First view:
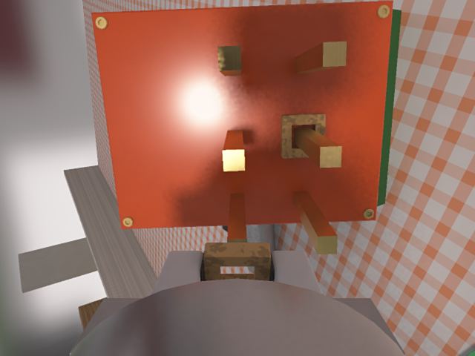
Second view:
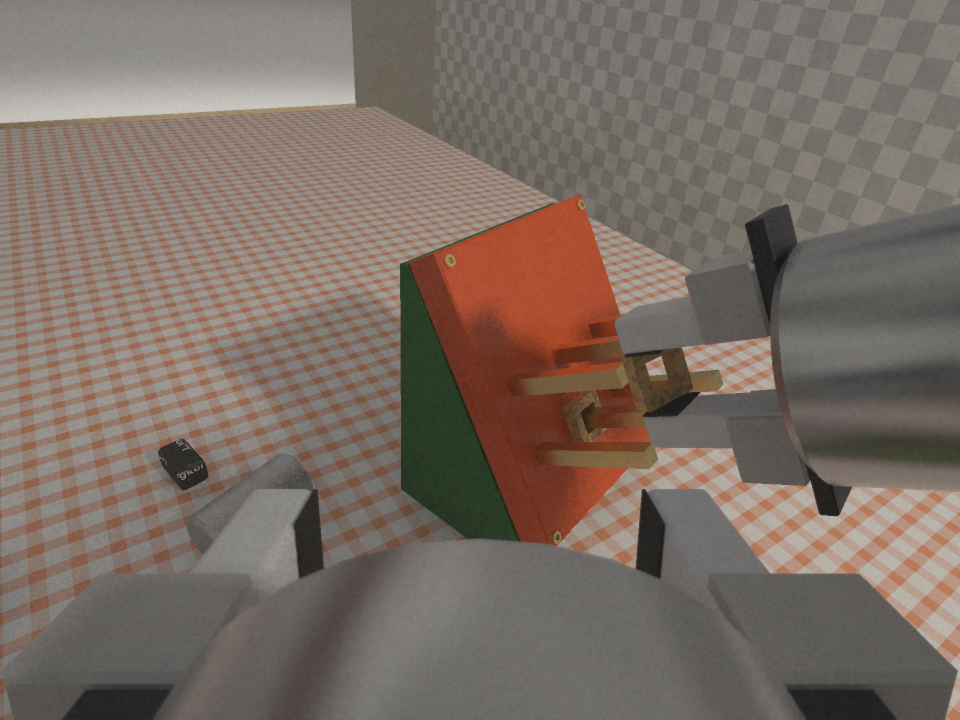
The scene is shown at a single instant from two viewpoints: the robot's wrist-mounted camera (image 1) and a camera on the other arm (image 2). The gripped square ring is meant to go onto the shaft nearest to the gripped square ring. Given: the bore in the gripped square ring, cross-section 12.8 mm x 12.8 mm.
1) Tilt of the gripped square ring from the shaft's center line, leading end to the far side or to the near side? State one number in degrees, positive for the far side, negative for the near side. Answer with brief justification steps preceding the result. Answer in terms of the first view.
Leading end at [237, 262]
10 mm back along its center line: [237, 285]
If it were straight, that would be at [237, 277]
The difference has a component of 9.4 px to the far side
At about 2.52 px/mm, that's 9.4 / 2.52 = 3.7 mm
Its rear end leans asin(3.7 / 10) = 22° that way, so its leading end points to the near side
Answer: -22

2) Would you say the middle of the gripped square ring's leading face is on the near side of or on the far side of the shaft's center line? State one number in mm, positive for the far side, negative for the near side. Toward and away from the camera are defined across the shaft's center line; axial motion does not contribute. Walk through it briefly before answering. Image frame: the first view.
The first view: leading end at [237, 262], shaft at [237, 248]
The second view: leading end at [651, 371], shaft at [624, 374]
Let g be the gap along the axis, d the offset away from the first view's camera, and s the offset to the right in the first view
s ≈ 0.0 mm
In the first view it looks 5.4 mm out along the axis: 0.46 g + 0.89 d = 5.4
In the second view it looks 10.4 mm out along the axis: 0.84 g - 0.51 d + 0.18 s = 10.4
Solving: g = 12.2 mm, d = -0.3 mm
Answer: -0.3

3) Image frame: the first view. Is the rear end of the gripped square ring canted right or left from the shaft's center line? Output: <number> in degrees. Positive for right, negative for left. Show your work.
Leading end at [237, 262]
10 mm back along its center line: [237, 285]
If it were straight, that would be at [237, 277]
The difference has a component of 0.0 px right
At about 2.86 px/mm, that's 0.0 / 2.86 = 0.0 mm
Its rear end leans asin(0.0 / 10) = 0° that way
Answer: 0

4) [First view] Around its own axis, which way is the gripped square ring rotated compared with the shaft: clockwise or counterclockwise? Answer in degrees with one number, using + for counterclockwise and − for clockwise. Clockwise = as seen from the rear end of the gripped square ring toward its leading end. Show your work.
Across its leading end, its midline runs from [206, 262] to [268, 262]
Matched to the shaft, that would run from [206, 263] to [268, 262]
So it's rolled about 2° clockwise
Answer: -2
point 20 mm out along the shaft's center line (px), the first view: [237, 274]
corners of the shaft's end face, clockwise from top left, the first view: [227, 239], [246, 238], [247, 256], [227, 257]
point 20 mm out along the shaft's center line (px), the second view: [669, 370]
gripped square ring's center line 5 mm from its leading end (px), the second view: [660, 372]
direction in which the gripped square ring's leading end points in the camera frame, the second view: [-0.39, -0.04, 0.92]
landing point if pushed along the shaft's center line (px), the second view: [624, 374]
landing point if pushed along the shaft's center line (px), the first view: [237, 247]

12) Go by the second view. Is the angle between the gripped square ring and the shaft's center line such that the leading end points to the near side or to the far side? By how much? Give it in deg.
21 deg to the far side

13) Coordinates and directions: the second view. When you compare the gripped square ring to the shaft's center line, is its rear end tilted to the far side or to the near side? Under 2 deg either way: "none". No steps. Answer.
near side
